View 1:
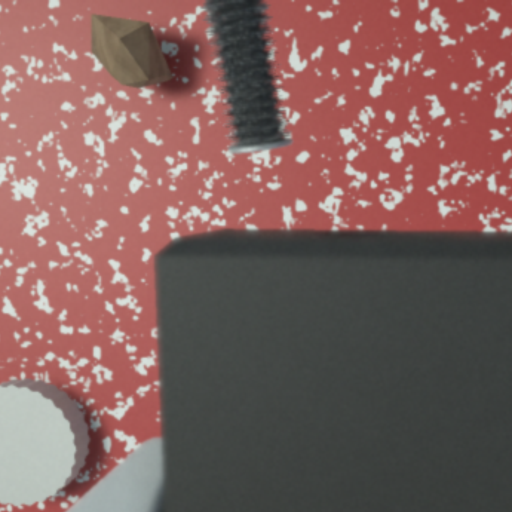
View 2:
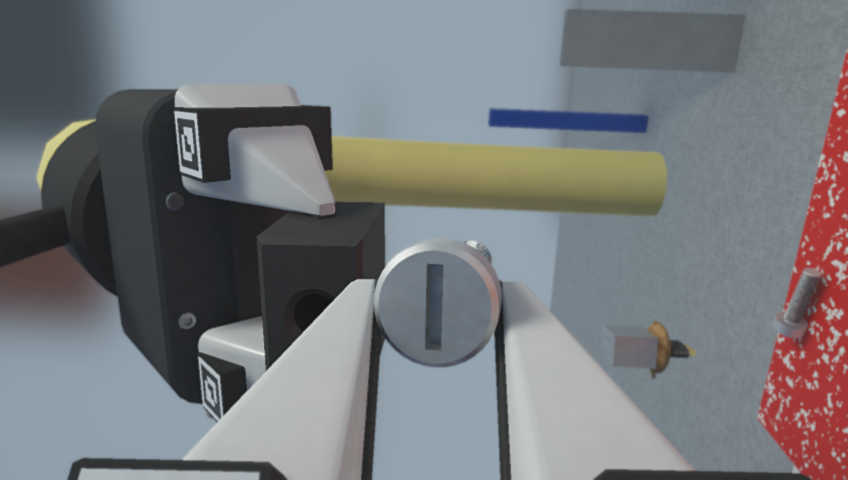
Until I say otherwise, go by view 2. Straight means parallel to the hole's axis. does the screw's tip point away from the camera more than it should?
yes
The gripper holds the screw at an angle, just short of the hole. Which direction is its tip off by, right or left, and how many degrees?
Right, 10.1 degrees
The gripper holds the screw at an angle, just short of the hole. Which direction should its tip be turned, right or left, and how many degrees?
Left, 10.1 degrees
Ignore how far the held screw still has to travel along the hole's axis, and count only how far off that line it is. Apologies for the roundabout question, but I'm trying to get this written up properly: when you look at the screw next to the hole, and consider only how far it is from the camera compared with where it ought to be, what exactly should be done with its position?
Move it farther from the camera
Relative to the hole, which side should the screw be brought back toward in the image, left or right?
Left
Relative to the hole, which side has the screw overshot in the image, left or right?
Right
